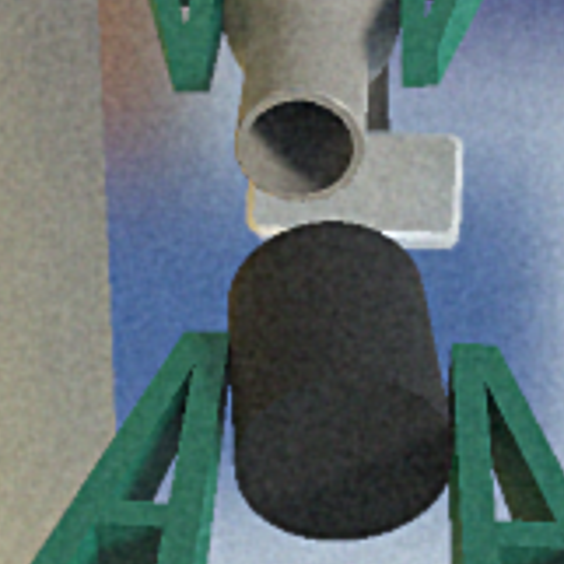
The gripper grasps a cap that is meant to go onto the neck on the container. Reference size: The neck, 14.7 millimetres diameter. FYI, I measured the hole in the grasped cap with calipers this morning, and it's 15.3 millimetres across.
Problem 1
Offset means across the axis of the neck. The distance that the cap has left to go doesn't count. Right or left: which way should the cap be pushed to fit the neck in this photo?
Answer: It should be pushed to the left.
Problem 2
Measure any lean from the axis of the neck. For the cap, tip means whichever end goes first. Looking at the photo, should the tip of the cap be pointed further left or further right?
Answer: It should be pointed further right.
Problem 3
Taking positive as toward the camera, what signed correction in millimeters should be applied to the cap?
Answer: +1 mm
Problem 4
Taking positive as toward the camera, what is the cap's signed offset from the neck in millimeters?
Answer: -1 mm
